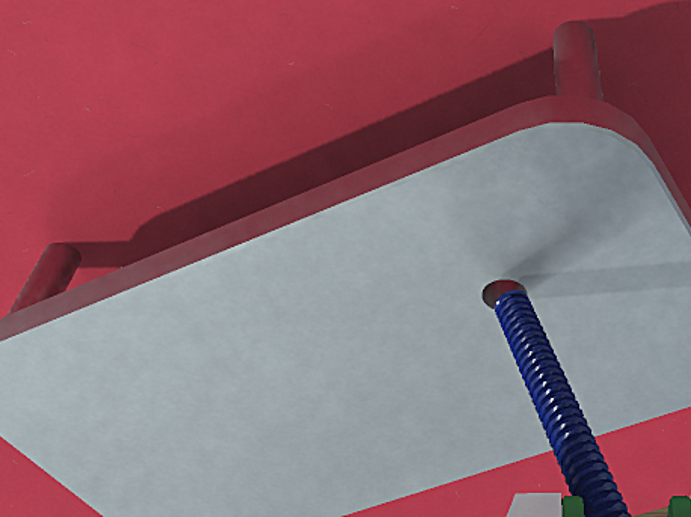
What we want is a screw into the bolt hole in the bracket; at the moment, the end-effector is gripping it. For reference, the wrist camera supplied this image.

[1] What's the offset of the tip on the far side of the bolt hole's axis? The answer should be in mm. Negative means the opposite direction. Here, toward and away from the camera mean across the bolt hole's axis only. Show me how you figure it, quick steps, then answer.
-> Tip at (511,302), bolt hole at (504,295)
Gap along the axis ≈ 2.0 mm
Pushed straight in, it lands at (511,288)
Its miss has a component of 7.5 px toward the camera
Scale that way ≈ 6.36 px/mm
Offset = 7.5 / 6.36 = 1.2 mm
=> -1.2
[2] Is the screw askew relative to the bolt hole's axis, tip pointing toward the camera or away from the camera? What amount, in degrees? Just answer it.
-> away, 6 degrees
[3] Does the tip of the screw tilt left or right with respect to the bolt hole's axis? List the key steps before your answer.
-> Tip at (511,302)
20 mm back along its center line: (580,459)
If it were straight, that would be at (510,483)
The difference has a component of 70.0 px right
At about 11.25 px/mm, that's 70.0 / 11.25 = 6.2 mm
Its back end leans asin(6.2 / 20) = 18° that way, so its tip points left
=> left
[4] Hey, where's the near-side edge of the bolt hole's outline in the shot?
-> (504,279)
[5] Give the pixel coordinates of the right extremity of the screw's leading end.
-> (528,298)
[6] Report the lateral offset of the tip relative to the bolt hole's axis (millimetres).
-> 1.4 mm
